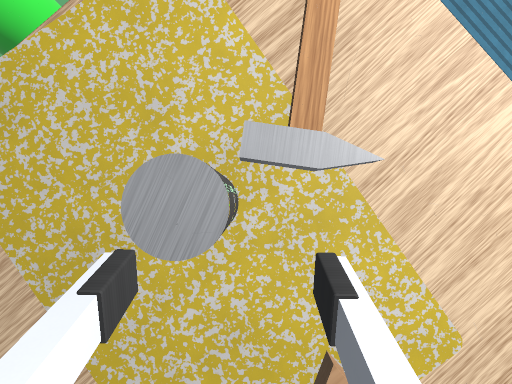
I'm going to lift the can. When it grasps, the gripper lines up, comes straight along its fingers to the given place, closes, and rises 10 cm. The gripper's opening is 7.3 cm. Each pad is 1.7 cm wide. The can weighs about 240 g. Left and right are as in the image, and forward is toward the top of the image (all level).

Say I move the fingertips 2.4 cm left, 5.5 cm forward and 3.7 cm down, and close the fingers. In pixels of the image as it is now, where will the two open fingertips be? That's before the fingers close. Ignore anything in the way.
[114, 149] and [255, 152]

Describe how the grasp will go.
It slips out as the fingers close.
